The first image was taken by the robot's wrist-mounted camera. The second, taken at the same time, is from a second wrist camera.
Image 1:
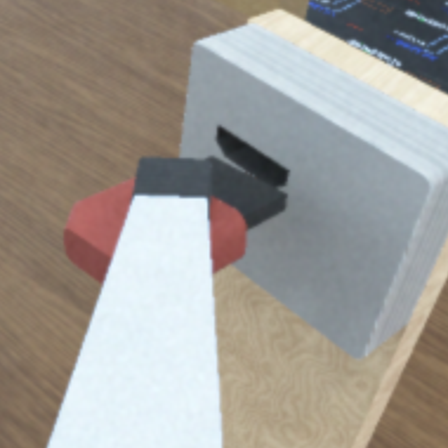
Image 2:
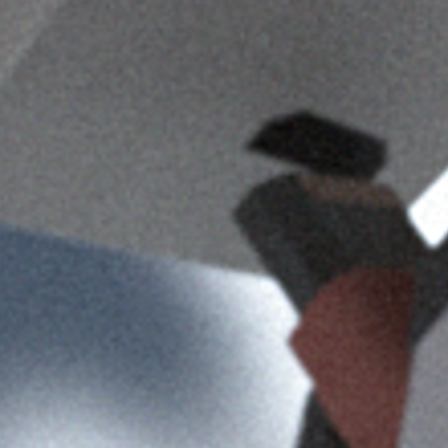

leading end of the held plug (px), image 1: (247, 187)
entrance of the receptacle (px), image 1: (250, 159)
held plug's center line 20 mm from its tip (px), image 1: (185, 217)
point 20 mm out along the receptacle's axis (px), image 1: (191, 187)
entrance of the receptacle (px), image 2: (327, 148)
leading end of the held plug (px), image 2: (323, 199)
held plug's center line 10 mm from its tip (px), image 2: (369, 266)
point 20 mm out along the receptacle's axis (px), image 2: (415, 276)
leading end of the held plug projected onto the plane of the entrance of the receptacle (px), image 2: (280, 137)
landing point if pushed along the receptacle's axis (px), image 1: (275, 173)
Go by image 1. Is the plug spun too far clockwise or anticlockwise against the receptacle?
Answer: anticlockwise
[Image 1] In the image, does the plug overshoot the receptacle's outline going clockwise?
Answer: No.
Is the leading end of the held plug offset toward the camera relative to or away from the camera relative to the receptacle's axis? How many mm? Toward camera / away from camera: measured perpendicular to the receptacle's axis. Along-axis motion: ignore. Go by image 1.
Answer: 6 mm toward
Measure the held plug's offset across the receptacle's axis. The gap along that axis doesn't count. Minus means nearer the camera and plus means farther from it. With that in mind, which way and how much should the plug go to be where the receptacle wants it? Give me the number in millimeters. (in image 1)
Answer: +6 mm
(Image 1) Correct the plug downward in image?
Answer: No
